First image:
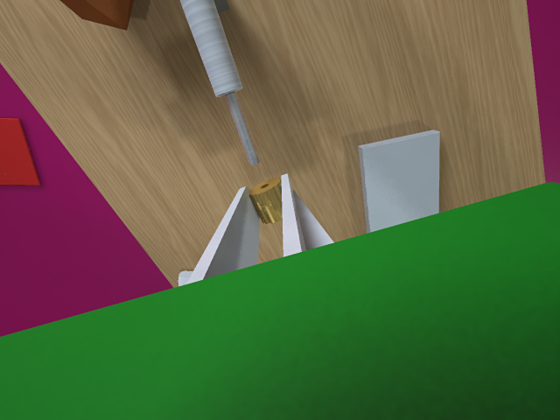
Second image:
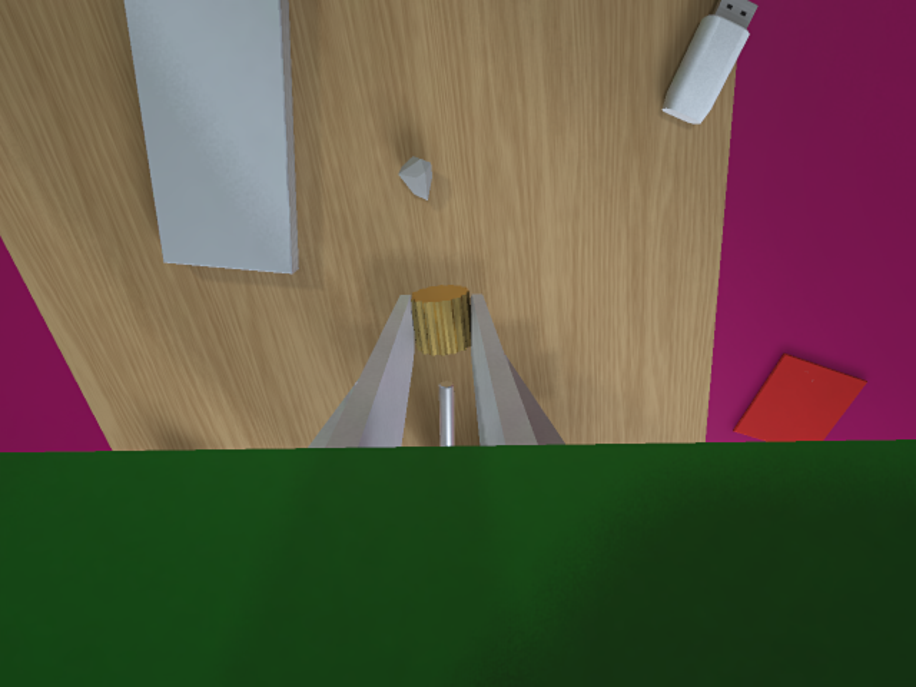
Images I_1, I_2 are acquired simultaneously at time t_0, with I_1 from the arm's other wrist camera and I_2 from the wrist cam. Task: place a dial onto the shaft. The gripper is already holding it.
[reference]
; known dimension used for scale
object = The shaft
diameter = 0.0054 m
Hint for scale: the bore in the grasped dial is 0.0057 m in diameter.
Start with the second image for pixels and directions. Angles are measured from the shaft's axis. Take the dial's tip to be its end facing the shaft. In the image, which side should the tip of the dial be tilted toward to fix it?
Left

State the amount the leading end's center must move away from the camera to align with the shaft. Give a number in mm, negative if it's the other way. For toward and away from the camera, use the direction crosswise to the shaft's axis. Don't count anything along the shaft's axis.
-3.4
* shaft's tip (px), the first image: [255, 164]
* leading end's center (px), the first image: [264, 186]
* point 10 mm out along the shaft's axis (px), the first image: [261, 181]
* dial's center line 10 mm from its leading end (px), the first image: [271, 201]
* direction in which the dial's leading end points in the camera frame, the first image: [-0.40, -0.84, -0.36]
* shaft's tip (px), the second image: [446, 383]
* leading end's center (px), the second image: [445, 343]
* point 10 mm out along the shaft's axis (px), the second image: [445, 357]
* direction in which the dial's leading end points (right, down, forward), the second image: [0.10, 0.92, 0.38]
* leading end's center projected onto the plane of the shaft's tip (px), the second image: [445, 379]
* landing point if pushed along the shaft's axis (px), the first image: [256, 162]
